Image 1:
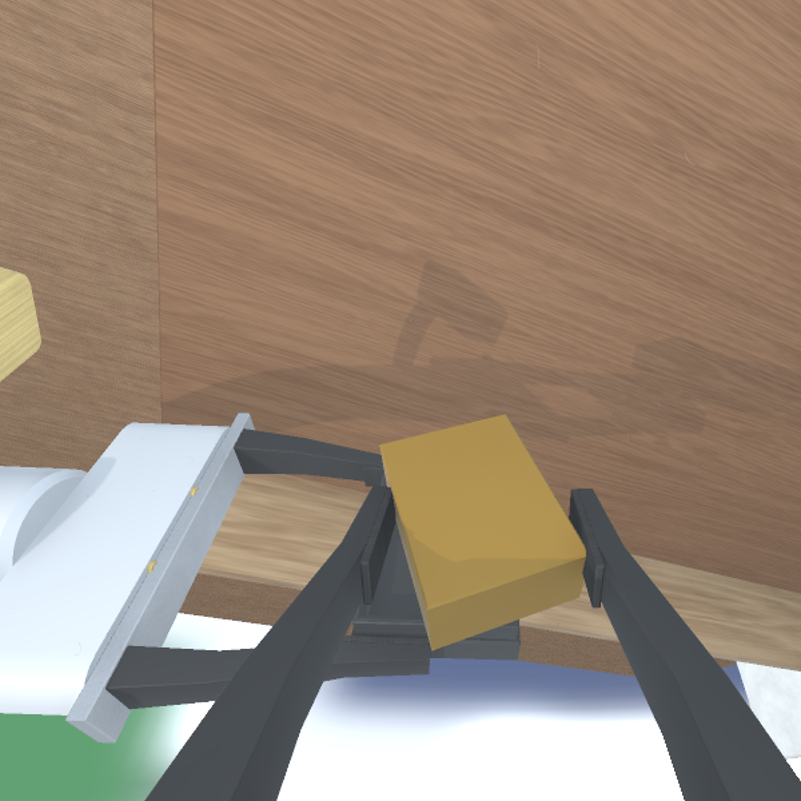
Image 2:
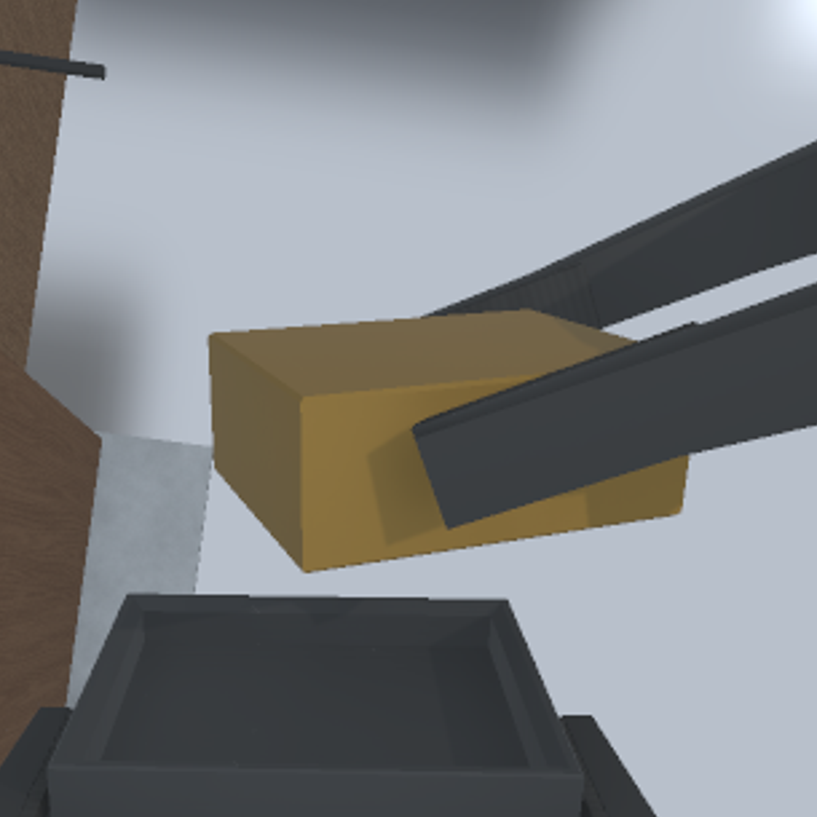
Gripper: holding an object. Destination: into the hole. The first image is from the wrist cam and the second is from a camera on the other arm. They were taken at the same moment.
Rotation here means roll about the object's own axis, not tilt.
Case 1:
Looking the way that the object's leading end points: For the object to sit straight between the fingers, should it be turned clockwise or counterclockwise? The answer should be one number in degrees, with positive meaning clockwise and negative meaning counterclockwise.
+20
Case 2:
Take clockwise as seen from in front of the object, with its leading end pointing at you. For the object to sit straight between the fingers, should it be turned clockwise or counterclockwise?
Counterclockwise
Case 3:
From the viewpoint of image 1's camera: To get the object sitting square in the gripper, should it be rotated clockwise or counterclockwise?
Clockwise
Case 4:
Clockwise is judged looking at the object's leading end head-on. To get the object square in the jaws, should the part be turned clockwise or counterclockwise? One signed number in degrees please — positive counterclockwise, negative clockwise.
+20
